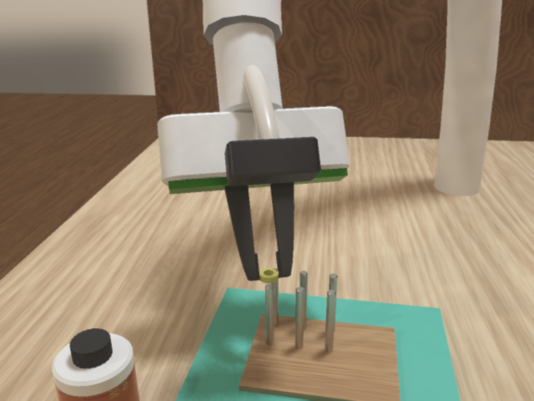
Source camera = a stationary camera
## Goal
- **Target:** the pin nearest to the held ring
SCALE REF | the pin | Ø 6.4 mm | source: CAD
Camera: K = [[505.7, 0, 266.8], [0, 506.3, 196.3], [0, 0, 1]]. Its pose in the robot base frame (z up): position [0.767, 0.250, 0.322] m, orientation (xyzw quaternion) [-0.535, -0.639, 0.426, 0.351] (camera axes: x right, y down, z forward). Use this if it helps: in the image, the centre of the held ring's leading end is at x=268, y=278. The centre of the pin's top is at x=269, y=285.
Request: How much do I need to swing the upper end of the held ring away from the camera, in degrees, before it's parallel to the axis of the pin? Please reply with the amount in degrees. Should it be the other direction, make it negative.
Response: 0.1
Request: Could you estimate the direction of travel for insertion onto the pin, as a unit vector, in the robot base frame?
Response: [0.00, 0.00, -1.00]
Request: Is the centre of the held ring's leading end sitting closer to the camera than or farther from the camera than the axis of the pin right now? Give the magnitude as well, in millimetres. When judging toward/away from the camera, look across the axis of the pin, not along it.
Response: 0 mm
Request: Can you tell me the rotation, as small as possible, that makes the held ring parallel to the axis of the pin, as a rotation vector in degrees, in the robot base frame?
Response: [0, 0, 0]
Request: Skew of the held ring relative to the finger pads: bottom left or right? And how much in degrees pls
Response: Can't tell exactly from this view: probably between 31.0° left and 5.0° right. I'd look again from closer, or from another side.
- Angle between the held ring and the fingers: 32.9°
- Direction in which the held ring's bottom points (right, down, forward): [0.00, 0.92, 0.39]
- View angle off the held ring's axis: 57.8°
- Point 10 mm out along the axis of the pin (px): x=269, y=274
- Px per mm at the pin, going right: 1.4
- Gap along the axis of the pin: 6 mm
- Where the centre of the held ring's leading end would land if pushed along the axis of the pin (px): x=268, y=285
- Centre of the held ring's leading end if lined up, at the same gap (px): x=269, y=278
